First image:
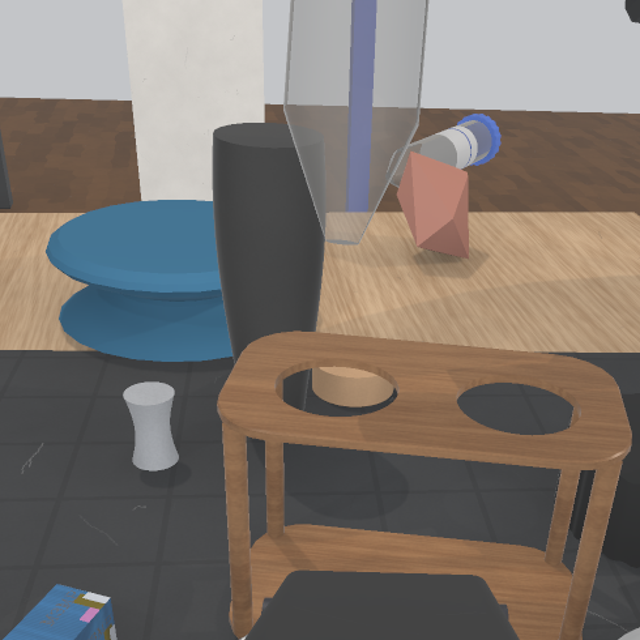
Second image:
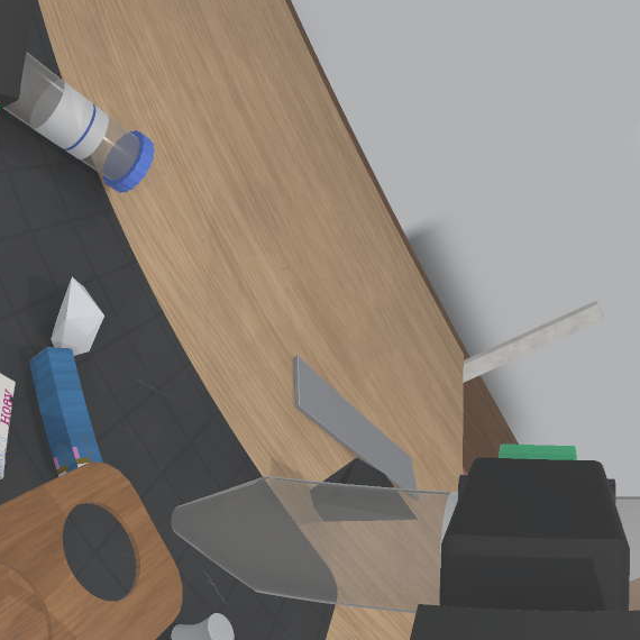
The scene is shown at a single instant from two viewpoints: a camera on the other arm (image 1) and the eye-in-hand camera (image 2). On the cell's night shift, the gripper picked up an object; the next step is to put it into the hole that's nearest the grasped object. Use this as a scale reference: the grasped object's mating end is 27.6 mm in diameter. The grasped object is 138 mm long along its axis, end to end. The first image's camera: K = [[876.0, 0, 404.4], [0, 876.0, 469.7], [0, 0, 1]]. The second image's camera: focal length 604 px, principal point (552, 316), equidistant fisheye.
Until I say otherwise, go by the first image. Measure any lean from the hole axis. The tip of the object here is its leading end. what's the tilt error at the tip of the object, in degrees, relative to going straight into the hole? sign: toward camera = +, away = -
+26.1°
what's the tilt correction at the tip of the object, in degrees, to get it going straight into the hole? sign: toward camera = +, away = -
-26.1°
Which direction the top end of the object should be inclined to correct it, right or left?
It should be inclined to the left.
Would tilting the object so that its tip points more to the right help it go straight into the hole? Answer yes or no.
yes
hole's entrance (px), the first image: (337, 386)
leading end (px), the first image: (342, 242)
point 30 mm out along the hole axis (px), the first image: (340, 258)
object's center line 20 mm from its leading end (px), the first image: (349, 142)
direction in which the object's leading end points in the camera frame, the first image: [-0.08, 0.99, 0.12]
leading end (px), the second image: (178, 519)
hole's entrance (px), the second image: (103, 550)
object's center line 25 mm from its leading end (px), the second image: (266, 534)
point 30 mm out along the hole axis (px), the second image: (170, 523)
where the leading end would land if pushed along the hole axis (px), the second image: (102, 551)
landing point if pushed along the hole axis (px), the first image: (338, 386)
